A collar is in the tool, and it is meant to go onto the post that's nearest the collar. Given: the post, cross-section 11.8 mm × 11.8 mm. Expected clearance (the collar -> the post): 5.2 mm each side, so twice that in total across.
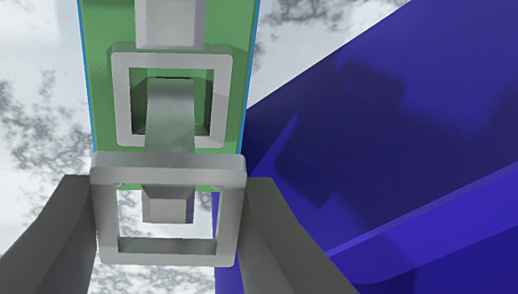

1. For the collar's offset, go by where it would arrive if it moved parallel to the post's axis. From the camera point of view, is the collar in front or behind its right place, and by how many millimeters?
In front, 2 mm
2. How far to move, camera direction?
2 mm away from the camera.
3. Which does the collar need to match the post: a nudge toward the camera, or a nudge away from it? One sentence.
It needs a nudge away from the camera.
